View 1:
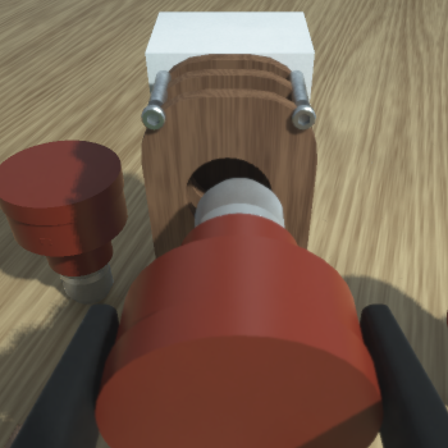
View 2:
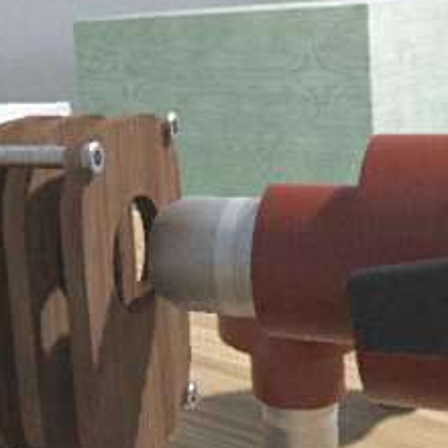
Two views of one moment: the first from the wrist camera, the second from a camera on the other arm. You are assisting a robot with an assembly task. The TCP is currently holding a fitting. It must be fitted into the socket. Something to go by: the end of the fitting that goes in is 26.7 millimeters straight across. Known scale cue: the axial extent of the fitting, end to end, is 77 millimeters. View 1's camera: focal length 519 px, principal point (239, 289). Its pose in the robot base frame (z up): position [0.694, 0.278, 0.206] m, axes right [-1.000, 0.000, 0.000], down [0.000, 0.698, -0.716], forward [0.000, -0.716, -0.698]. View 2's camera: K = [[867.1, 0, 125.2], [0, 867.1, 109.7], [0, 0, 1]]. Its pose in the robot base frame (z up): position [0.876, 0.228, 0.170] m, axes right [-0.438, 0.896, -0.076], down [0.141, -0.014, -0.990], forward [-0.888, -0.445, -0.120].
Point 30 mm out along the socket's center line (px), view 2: (261, 262)
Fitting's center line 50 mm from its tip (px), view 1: (239, 327)
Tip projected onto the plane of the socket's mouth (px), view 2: (145, 250)
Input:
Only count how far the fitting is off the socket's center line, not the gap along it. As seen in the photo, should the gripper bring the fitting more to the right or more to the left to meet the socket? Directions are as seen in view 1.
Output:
It should bring it more to the left.
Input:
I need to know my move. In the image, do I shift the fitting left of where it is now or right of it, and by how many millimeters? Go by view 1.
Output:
Left of it, 4 mm
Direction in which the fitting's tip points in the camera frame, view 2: [-0.90, 0.01, 0.44]
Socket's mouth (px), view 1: (228, 197)
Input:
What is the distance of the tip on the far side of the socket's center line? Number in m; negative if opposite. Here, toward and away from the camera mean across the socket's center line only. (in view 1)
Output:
0.000
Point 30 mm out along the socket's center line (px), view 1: (226, 258)
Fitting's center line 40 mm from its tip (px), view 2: (334, 262)
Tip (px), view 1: (239, 207)
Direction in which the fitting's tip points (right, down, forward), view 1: [0.00, -0.70, 0.72]
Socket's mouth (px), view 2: (139, 254)
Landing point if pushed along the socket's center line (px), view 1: (239, 197)
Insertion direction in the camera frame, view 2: [-0.90, 0.01, 0.44]
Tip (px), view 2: (165, 251)
